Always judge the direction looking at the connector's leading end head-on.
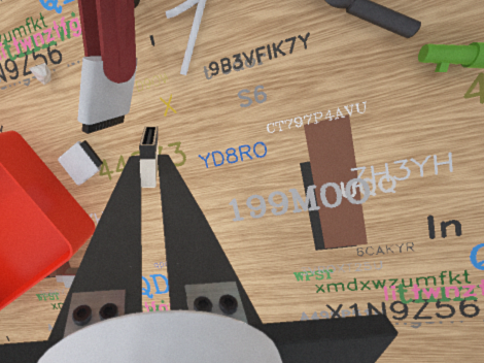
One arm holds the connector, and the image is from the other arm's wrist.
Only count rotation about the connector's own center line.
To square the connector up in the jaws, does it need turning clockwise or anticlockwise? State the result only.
anticlockwise

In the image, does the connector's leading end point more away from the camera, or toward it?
away

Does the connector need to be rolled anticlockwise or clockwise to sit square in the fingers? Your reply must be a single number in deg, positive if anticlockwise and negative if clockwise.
15
